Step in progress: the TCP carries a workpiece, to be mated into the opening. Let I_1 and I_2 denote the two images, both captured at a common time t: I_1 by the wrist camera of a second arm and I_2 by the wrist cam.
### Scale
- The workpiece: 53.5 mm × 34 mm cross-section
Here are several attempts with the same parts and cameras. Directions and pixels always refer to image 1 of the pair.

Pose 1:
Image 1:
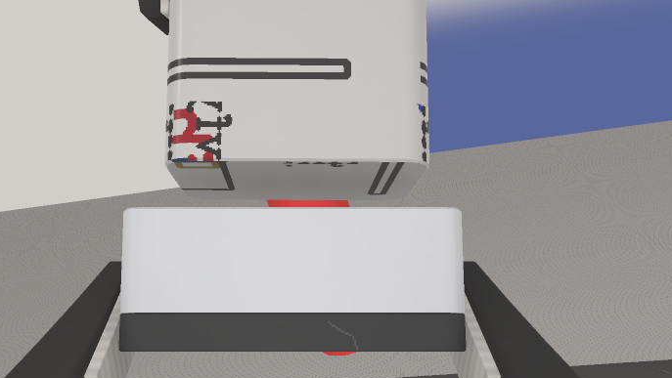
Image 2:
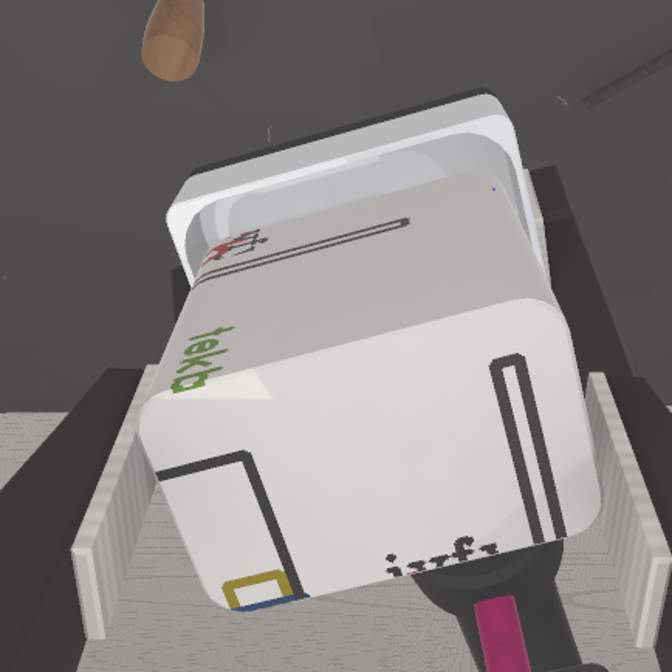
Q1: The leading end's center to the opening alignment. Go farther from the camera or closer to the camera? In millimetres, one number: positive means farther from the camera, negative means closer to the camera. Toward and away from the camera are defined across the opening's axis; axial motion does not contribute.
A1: 0.3
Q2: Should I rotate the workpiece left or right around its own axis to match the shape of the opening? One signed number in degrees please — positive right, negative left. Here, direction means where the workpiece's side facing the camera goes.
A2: 0
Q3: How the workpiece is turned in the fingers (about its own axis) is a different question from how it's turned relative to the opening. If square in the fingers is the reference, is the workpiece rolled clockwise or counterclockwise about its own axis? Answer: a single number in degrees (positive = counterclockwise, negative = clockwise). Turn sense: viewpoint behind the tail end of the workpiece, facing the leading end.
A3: 16
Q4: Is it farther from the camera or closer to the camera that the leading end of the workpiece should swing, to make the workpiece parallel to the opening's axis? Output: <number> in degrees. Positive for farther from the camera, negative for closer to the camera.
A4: 0
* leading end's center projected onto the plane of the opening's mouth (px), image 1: (296, 228)
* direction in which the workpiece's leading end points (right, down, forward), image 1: [-0.01, 0.99, -0.13]

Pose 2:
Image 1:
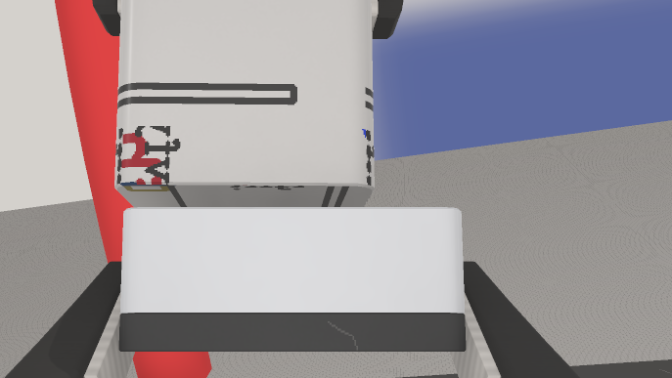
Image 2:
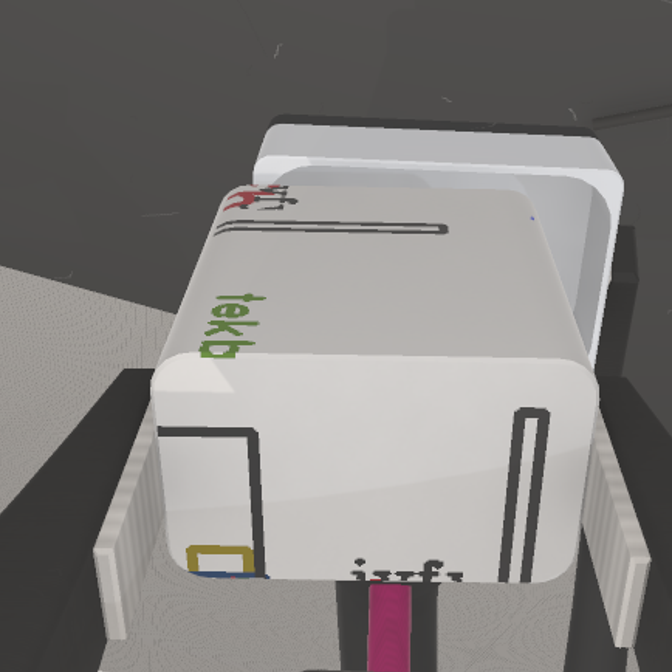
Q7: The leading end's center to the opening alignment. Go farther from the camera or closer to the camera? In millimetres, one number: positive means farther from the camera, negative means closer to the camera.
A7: -3.2
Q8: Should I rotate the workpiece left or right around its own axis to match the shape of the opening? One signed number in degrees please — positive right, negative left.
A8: -1
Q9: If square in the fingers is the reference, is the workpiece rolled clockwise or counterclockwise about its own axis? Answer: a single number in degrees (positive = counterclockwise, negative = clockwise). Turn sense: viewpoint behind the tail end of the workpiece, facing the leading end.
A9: 0
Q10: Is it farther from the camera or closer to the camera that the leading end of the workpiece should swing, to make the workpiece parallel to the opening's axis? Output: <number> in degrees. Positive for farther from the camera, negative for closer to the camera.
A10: 0
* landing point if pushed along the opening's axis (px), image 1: (247, 231)
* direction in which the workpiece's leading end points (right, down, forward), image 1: [0.00, 0.99, -0.13]

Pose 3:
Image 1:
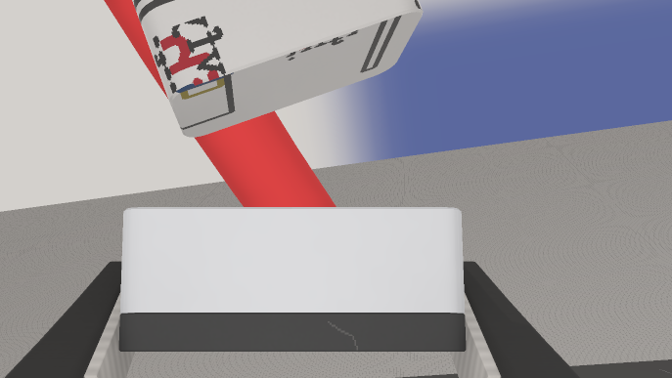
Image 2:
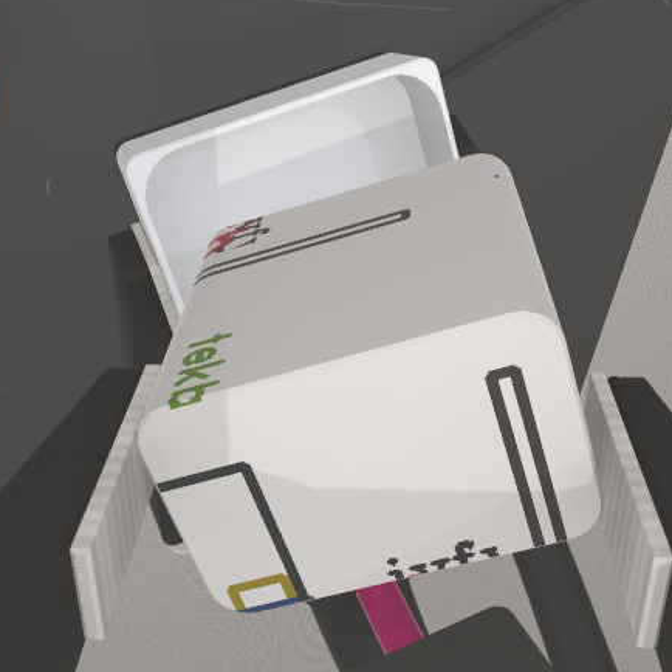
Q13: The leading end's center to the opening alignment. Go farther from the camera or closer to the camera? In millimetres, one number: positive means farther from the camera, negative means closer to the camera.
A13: 6.1
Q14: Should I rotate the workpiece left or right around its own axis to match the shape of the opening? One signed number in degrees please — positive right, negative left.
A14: -2
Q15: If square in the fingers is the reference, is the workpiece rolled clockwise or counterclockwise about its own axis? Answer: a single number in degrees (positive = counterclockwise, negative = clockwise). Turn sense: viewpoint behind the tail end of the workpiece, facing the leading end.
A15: 18
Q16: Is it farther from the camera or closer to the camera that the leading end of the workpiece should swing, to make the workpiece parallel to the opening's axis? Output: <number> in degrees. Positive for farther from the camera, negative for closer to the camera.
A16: -4
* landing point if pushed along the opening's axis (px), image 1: (295, 223)
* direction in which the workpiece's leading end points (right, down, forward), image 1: [0.35, 0.94, -0.05]

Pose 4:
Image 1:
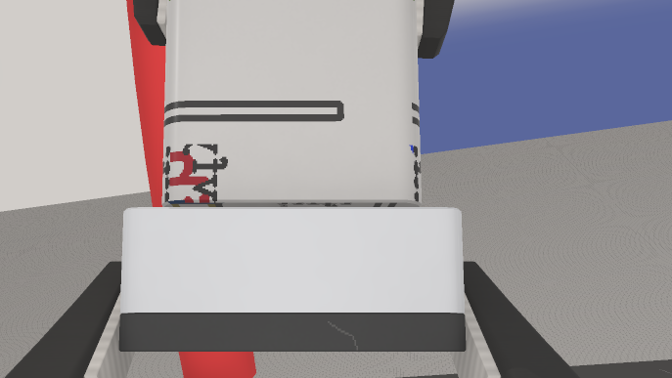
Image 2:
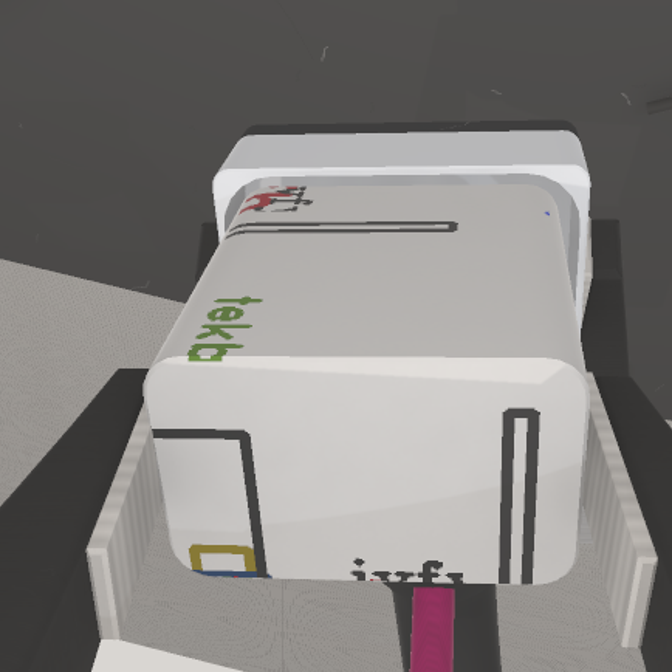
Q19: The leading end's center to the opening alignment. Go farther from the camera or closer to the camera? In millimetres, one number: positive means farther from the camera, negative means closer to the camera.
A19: -3.2
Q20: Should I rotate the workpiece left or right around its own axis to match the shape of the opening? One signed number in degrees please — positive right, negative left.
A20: 0
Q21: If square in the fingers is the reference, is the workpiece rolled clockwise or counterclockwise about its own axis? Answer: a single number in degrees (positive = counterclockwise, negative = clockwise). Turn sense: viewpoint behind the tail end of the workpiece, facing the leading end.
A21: 3
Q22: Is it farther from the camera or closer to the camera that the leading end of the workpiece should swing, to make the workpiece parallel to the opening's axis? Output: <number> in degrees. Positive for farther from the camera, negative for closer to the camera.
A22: 0
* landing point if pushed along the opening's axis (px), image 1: (291, 231)
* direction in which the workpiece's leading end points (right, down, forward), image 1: [0.00, 0.99, -0.13]

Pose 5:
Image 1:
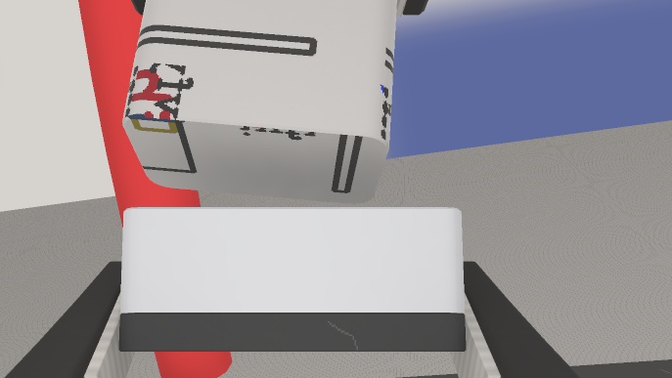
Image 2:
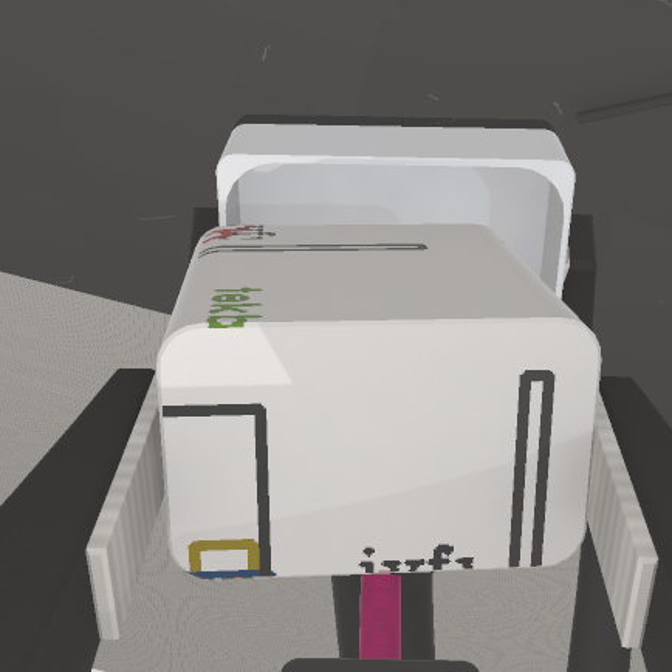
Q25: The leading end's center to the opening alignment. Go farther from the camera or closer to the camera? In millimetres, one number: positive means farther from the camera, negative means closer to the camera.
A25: 2.8
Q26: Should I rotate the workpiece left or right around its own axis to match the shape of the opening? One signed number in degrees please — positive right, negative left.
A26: 0
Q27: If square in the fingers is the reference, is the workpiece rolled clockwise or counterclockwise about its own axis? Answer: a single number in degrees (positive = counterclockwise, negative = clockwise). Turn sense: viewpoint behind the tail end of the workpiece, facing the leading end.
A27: 0
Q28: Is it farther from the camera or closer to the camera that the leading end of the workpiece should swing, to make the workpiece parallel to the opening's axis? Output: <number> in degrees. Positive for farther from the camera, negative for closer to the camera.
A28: 10
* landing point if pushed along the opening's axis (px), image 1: (257, 226)
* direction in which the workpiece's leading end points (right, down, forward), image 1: [-0.09, 0.95, -0.30]

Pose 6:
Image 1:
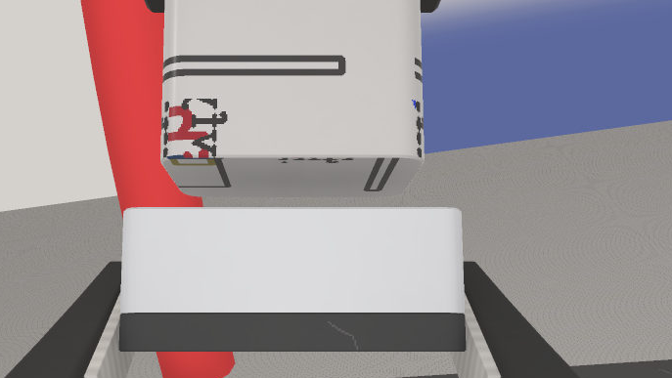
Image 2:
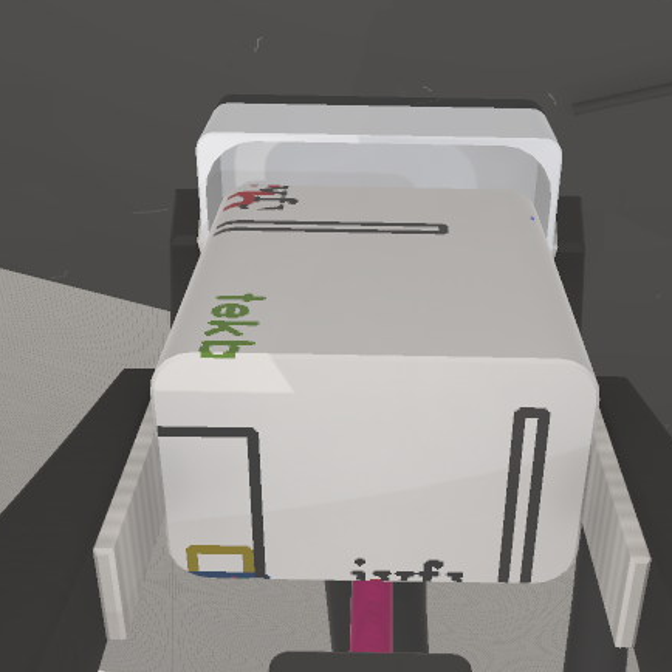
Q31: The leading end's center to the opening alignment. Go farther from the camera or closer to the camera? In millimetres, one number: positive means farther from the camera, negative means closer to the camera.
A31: 0.0
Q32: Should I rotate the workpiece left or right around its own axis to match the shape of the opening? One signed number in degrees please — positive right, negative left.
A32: 0
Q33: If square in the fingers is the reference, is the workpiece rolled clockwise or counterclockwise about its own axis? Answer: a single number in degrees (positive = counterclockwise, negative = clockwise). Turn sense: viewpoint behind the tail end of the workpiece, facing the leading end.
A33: 0
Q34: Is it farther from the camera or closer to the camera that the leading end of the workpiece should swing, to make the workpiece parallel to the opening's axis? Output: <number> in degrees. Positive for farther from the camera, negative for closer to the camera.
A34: 0
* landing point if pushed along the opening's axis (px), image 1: (292, 228)
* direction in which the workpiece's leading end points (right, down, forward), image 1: [0.00, 0.99, -0.13]
